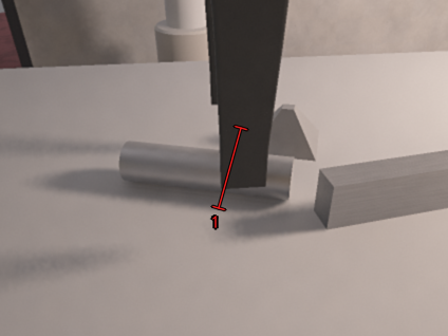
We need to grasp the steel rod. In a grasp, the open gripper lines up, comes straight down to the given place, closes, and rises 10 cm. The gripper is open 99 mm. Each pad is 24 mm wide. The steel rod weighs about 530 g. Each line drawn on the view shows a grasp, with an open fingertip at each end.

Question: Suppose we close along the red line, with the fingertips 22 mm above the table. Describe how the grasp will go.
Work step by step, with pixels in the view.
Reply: Open fingertips: (218, 208) and (240, 127)
Way in: clear.
The fingers overlap it by 6 mm from their tips.
They meet a corner or a slope.
That's too steep for friction to hold.
Answer: It slips out of the fingers as they lift.
